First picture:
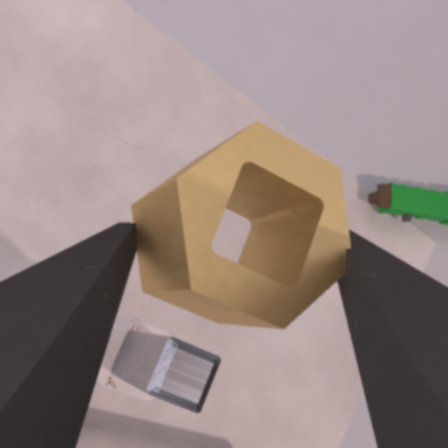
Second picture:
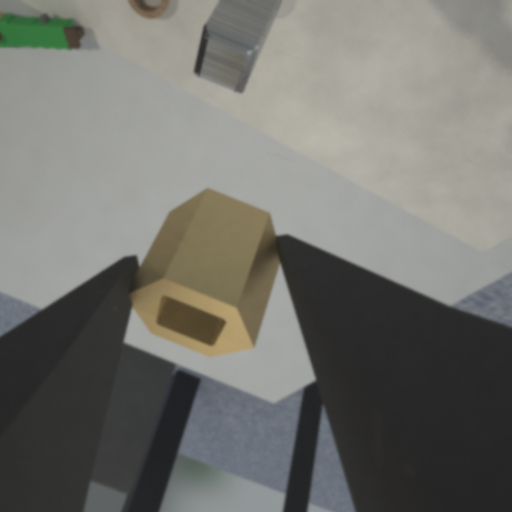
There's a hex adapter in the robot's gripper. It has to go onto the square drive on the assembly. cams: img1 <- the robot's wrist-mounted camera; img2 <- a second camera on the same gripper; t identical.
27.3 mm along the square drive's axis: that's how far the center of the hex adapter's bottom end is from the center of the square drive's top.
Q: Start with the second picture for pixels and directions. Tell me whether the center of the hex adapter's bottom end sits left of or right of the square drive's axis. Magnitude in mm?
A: right, 15.3 mm
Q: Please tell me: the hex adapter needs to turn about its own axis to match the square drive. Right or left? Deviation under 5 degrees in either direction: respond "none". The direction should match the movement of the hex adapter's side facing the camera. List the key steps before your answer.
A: Across its leading end, its midline runs from (173, 212) to (278, 254)
Matched to the square drive, that would run from (173, 211) to (278, 255)
So it's rolled about 2° left
Answer: none
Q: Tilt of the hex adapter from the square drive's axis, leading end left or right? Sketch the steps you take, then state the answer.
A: Leading end at (226, 233)
20 mm back along its center line: (196, 304)
If it were straight, that would be at (200, 305)
The difference has a component of 4.2 px left
At about 4.92 px/mm, that's 4.2 / 4.92 = 0.9 mm
Its rear end leans asin(0.9 / 20) = 3° that way, so its leading end points right
Answer: right
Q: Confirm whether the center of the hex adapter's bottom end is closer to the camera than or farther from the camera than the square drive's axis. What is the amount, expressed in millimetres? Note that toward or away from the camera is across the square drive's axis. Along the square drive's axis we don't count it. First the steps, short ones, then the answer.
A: The second picture: leading end at (226, 233), square drive at (222, 65)
The first picture: leading end at (206, 240), square drive at (187, 375)
Let g be the gap along the axis, d the offset away from the second picture's camera, and s the offset to the right in the second picture
s ≈ 15.3 mm
In the second picture it looks 30.1 mm out along the axis: 0.54 g + 0.83 d - 0.11 s = 30.1
In the first picture it looks -21.8 mm across the axis (down is positive): -1.0 d - 0.1 s = -21.8
Solving: g = 27.7 mm, d = 20.3 mm
Answer: farther, 20.3 mm
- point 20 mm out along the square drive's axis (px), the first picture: (218, 386)
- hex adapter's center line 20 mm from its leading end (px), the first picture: (256, 228)
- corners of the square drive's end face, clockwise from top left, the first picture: (174, 342), (219, 361), (199, 409), (154, 391)
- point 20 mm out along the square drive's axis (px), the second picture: (195, 118)
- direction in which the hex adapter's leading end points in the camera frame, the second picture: [0.31, -0.76, 0.57]
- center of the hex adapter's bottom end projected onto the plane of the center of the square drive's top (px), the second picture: (253, 156)
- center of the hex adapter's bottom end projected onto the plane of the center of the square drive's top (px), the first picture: (165, 254)
